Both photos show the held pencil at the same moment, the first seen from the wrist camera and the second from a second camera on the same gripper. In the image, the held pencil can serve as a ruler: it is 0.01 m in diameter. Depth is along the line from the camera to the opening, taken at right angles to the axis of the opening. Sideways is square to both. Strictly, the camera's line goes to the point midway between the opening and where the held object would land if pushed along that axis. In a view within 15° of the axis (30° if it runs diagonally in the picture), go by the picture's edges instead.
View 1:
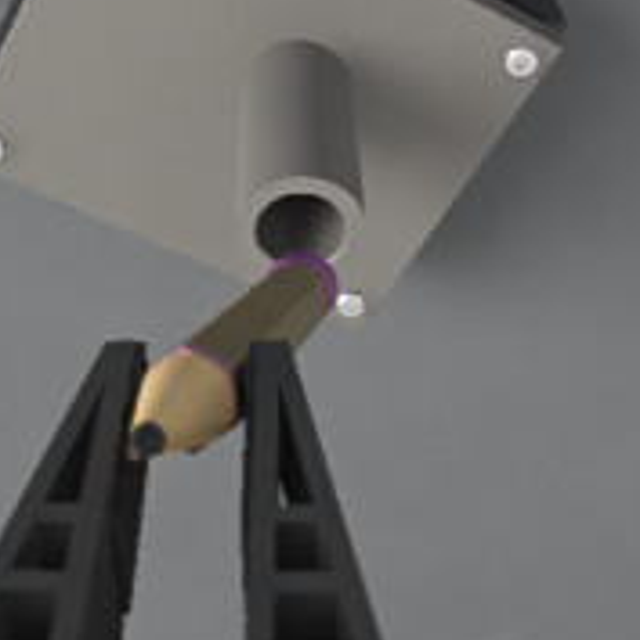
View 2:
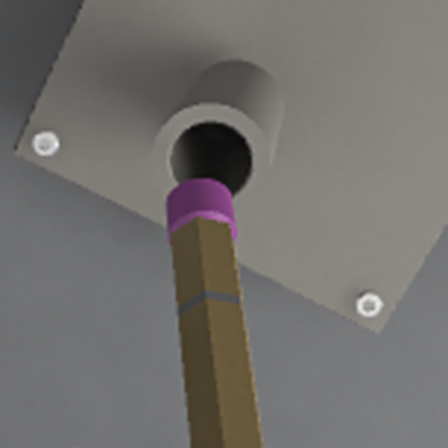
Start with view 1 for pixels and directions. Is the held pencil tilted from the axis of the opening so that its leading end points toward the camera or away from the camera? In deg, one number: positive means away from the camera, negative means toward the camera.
27.7
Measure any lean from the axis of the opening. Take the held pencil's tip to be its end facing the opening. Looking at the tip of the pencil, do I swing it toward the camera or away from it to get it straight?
Toward
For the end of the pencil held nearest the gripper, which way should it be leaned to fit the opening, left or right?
right
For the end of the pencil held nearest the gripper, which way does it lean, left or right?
left
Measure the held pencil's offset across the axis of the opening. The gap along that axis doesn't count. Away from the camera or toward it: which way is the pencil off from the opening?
toward
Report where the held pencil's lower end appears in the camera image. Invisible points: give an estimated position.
(304, 286)
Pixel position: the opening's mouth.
(301, 232)
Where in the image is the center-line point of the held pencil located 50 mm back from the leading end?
(233, 355)
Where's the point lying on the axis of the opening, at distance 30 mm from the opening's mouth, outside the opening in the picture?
(304, 359)
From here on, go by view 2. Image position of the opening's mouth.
(210, 161)
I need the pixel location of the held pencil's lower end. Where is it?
(198, 198)
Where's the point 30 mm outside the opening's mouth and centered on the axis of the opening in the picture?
(187, 214)
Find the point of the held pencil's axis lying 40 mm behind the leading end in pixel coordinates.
(223, 413)
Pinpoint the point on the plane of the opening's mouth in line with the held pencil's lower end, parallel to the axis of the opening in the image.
(210, 172)
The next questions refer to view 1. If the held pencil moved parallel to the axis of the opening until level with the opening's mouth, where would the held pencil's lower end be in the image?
(302, 222)
